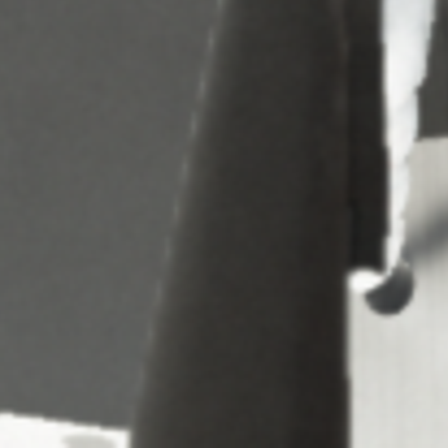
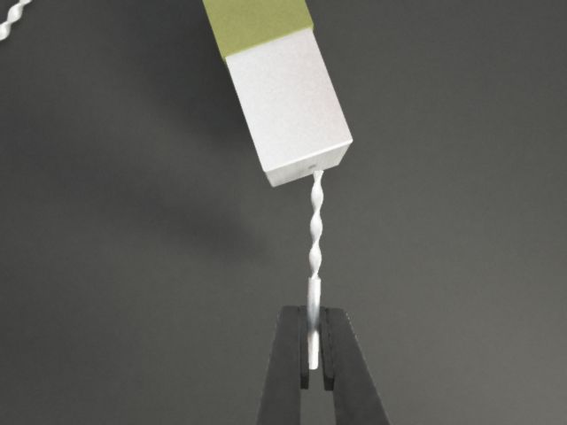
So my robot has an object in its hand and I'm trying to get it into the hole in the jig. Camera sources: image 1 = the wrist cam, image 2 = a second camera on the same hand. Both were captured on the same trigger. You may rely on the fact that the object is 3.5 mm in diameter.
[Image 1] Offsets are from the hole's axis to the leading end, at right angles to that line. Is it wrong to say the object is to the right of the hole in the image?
Yes
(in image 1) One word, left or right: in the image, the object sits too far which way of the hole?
left
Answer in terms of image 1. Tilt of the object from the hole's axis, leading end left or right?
Left
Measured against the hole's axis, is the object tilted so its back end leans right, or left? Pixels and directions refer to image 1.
Right
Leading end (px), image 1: x=373, y=275
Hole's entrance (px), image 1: x=388, y=285
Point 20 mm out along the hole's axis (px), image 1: x=299, y=177
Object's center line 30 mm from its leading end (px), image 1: x=396, y=74
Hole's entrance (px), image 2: x=313, y=166
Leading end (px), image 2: x=317, y=171
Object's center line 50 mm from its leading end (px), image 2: x=312, y=346
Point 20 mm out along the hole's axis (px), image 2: x=337, y=231
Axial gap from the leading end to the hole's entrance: 2 mm
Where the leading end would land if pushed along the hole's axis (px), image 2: x=315, y=165
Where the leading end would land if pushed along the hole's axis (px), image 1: x=380, y=283
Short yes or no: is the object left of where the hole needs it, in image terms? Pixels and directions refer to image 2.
No
